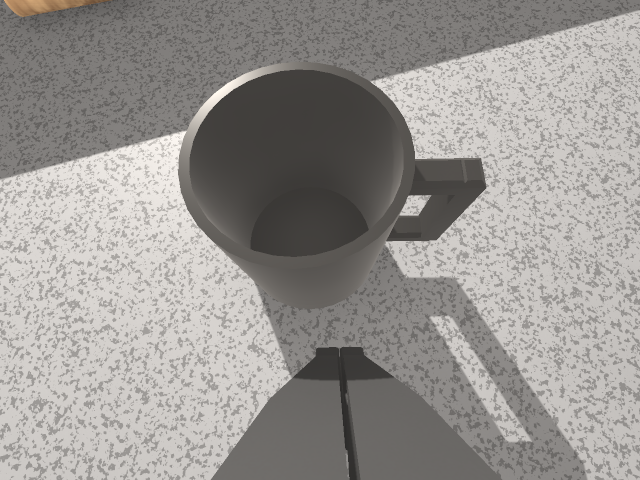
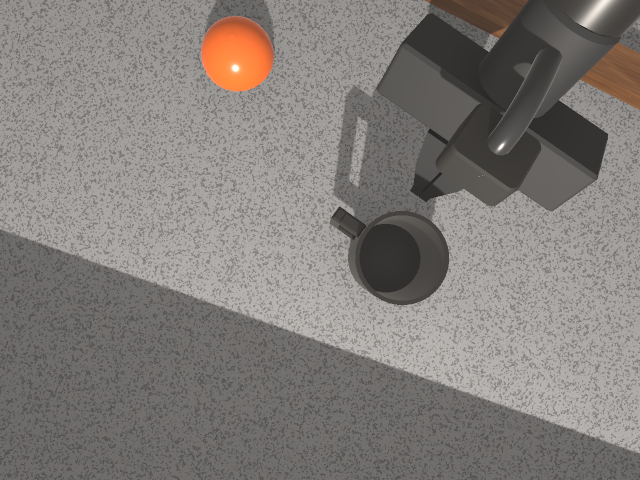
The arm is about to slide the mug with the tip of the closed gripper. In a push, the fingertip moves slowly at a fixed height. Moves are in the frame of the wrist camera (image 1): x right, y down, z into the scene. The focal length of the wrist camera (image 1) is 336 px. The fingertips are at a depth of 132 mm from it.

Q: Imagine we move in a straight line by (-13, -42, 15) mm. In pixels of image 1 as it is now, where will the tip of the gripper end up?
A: (308, 256)

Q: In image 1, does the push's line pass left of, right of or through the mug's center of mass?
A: Left of it

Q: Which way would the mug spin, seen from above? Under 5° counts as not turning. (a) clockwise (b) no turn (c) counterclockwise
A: a
